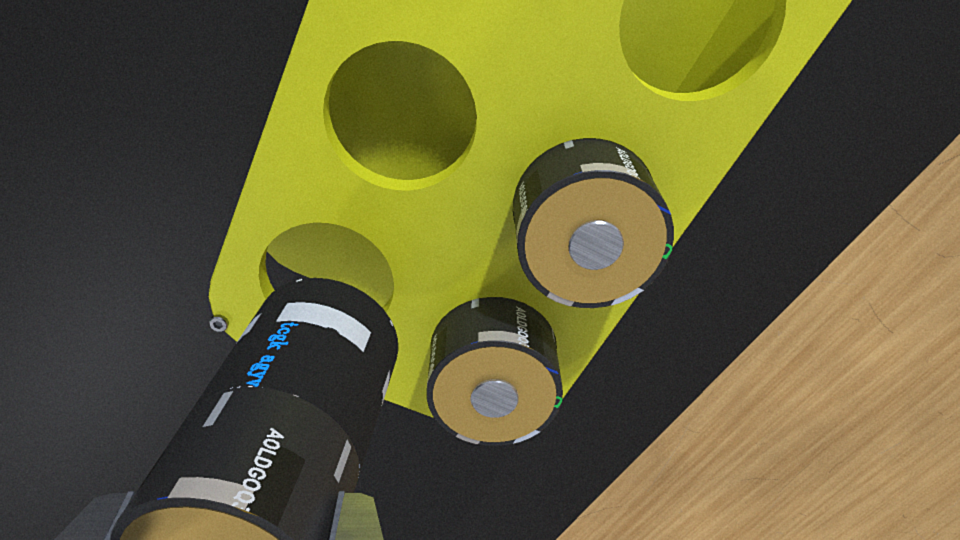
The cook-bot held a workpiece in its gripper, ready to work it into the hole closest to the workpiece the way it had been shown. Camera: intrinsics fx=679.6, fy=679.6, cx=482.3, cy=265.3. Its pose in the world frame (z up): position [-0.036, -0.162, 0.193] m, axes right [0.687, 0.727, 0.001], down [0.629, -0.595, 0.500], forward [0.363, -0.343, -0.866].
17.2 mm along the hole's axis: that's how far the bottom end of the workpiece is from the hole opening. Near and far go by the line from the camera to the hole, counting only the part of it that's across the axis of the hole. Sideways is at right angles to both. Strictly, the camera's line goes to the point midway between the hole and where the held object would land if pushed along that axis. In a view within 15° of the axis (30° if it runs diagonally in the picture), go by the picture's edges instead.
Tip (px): (328, 338)
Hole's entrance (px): (326, 282)
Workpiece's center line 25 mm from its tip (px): (292, 412)
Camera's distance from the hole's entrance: 17.4 cm
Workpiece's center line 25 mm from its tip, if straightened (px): (303, 412)
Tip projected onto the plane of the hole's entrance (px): (341, 297)

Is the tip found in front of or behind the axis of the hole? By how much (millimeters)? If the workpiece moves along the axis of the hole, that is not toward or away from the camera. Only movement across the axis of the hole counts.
2.8 mm behind

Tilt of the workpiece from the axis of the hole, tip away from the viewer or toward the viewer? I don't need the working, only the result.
Toward

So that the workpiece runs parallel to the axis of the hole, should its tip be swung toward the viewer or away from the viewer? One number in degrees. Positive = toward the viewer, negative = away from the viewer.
-2

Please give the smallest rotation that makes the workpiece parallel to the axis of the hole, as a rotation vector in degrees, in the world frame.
[-4, 3, 0]

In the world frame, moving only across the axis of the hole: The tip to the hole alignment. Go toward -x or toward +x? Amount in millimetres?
5.4 mm -x

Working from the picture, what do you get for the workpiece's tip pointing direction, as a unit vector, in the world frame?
[0.06, 0.07, -1.00]
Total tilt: 5°
